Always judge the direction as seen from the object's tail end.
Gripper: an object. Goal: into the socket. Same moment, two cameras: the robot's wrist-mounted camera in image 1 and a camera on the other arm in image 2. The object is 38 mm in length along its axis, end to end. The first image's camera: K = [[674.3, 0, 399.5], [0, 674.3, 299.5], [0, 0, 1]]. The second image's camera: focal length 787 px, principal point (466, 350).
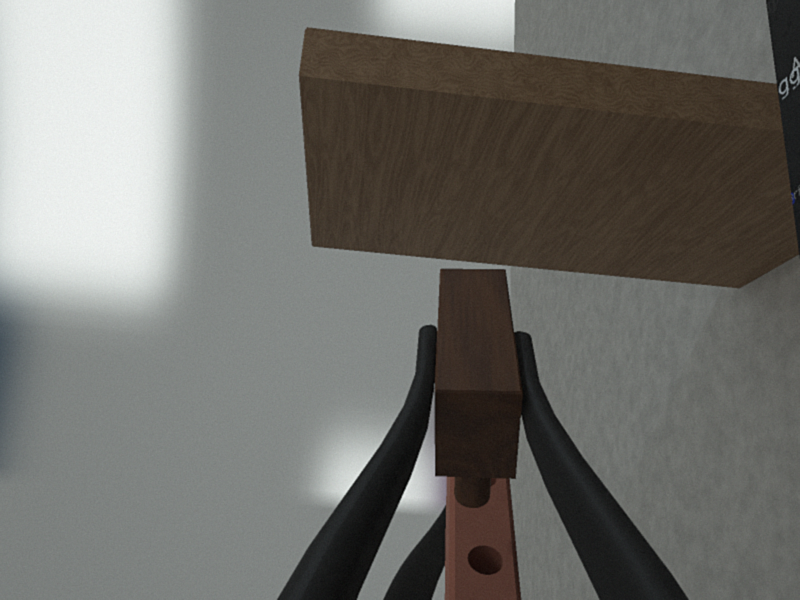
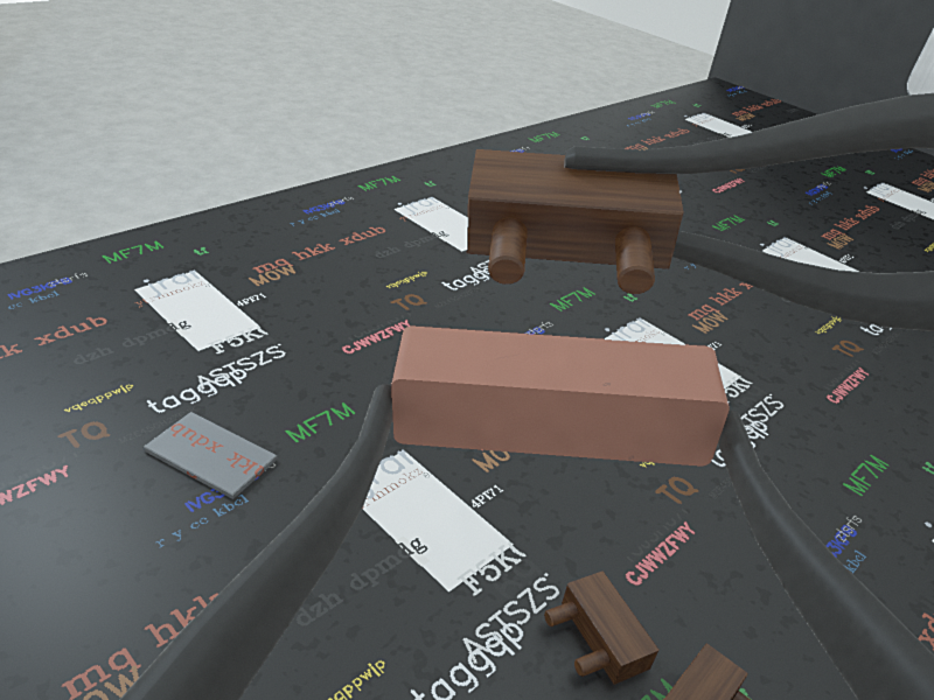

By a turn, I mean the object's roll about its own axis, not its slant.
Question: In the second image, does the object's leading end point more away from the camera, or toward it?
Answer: Toward
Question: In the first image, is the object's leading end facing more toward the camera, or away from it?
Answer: Away
